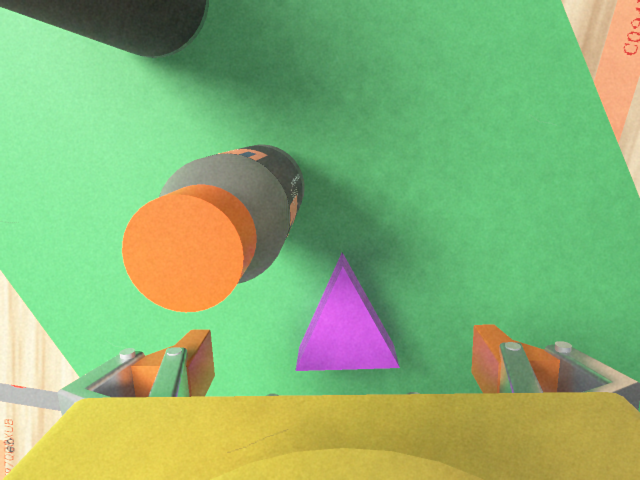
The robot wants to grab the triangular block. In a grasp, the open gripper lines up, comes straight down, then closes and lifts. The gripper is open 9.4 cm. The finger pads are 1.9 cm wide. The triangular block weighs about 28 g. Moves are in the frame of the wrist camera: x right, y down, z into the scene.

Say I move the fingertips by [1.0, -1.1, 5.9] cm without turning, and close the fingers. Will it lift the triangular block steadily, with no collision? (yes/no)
yes
